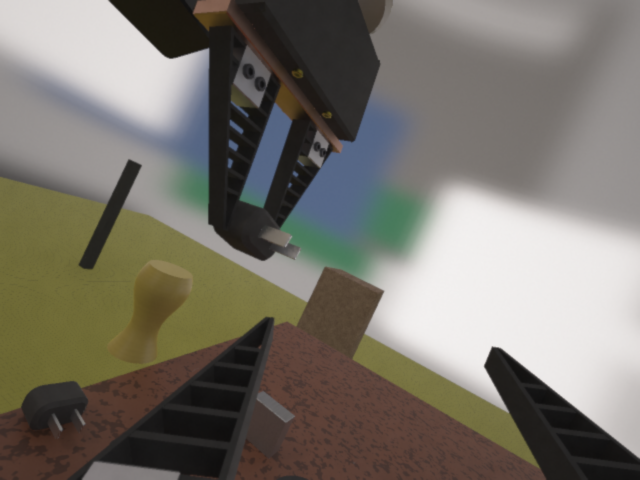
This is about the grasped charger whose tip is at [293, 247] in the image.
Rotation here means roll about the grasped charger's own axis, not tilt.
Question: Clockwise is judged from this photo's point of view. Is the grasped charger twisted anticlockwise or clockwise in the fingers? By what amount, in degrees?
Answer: Clockwise, 17.8 degrees
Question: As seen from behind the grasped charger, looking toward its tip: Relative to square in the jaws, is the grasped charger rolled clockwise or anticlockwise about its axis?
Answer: Anticlockwise
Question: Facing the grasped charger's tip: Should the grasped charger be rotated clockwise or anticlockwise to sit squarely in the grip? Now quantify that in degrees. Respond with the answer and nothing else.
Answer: Anticlockwise, 17.8 degrees
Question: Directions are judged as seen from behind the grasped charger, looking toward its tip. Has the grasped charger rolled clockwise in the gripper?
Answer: No
